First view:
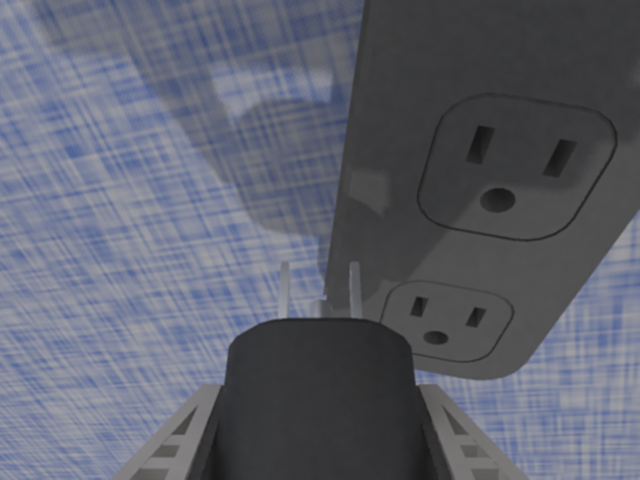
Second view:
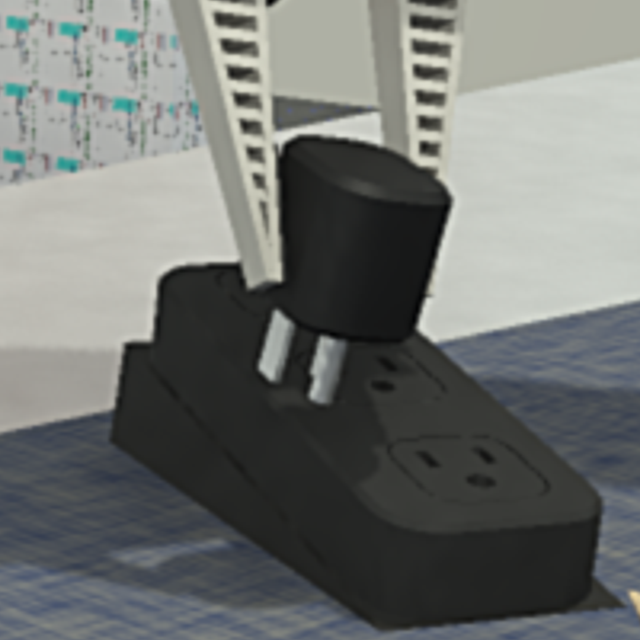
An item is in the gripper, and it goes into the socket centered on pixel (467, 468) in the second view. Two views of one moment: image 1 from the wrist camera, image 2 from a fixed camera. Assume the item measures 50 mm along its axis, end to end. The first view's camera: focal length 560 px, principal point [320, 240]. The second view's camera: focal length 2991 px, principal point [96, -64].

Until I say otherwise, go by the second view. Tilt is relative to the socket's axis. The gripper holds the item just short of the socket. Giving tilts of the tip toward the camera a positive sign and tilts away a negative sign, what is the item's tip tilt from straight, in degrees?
+5°
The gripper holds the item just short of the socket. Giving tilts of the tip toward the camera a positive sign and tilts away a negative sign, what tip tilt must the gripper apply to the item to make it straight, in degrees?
-5°
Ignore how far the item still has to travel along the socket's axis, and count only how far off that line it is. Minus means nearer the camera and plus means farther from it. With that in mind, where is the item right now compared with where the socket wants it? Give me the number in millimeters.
+4.1 mm
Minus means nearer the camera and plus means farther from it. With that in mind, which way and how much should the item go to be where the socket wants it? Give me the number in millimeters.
-4.1 mm
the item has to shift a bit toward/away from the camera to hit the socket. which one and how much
toward, 4.1 mm
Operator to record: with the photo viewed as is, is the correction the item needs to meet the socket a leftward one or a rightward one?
Rightward
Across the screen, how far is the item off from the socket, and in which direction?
34.3 mm to the left
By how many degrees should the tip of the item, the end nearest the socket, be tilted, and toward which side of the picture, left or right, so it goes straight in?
8° to the right
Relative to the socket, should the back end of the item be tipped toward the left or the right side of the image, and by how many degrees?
Toward the left side, 8 degrees
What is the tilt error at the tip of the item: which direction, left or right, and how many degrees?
Left, 8°
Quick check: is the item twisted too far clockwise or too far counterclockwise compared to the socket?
counterclockwise
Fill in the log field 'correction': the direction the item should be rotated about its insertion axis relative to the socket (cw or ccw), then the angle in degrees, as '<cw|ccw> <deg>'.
cw 4
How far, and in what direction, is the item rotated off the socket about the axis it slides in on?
4 degrees counterclockwise
